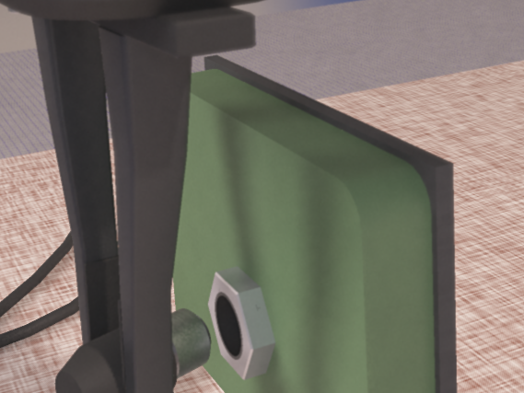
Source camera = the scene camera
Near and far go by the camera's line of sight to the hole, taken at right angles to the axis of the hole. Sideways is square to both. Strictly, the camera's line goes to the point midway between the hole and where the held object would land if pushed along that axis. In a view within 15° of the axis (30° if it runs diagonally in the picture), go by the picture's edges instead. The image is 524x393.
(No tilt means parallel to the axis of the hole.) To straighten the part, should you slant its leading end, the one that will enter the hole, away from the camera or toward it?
toward

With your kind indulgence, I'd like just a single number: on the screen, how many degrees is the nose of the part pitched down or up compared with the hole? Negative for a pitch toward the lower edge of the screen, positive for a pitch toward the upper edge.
+8°

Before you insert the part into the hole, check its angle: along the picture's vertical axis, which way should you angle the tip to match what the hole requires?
Down

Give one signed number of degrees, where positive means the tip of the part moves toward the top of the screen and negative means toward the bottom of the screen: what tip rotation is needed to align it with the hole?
-8
